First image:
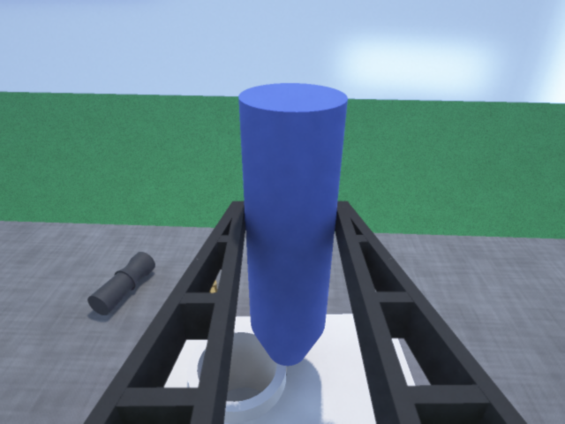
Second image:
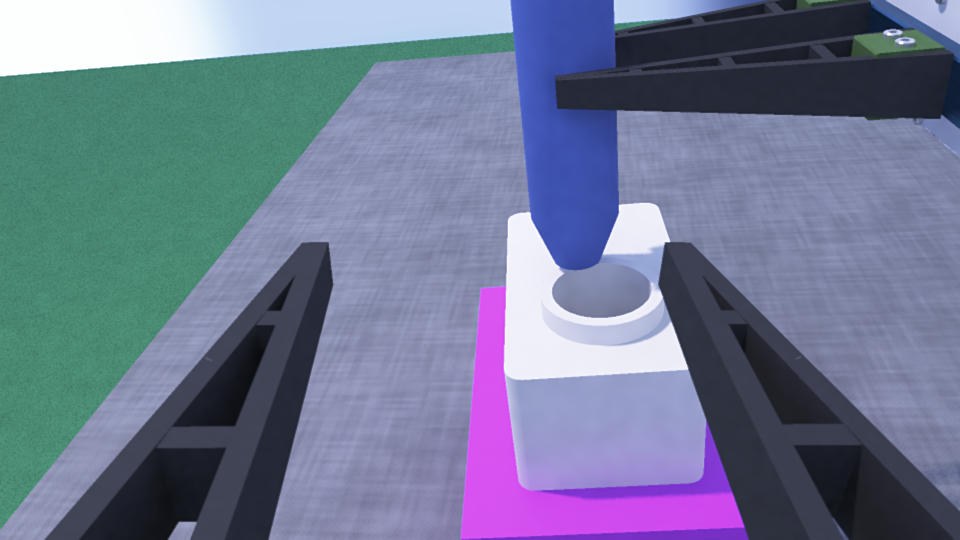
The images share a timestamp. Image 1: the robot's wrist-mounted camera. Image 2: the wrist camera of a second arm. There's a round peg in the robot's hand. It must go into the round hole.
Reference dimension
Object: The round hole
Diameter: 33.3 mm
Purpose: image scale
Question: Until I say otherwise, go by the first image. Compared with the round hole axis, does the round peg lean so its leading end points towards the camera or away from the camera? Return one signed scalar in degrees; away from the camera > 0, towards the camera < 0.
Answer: 0
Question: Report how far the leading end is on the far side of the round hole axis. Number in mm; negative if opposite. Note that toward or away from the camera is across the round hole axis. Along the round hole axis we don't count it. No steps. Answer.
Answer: 6.0
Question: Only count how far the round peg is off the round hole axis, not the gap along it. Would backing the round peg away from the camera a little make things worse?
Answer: Yes
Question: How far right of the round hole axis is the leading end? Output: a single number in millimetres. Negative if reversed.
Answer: 21.5
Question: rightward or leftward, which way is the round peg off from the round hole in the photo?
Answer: rightward
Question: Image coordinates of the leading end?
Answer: (287, 348)
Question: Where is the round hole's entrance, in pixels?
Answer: (237, 363)
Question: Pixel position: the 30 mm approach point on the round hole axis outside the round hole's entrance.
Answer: (233, 313)
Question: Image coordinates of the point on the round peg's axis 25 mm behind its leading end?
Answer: (288, 308)
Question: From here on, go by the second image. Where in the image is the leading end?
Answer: (577, 257)
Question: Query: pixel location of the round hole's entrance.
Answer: (601, 289)
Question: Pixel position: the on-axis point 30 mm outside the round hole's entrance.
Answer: (597, 210)
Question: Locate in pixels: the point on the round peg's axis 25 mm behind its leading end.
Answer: (573, 195)
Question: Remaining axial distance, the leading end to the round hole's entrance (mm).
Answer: 0.2 mm
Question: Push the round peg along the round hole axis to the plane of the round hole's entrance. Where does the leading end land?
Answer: (577, 258)
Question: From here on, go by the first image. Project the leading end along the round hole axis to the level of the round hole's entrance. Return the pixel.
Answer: (287, 349)
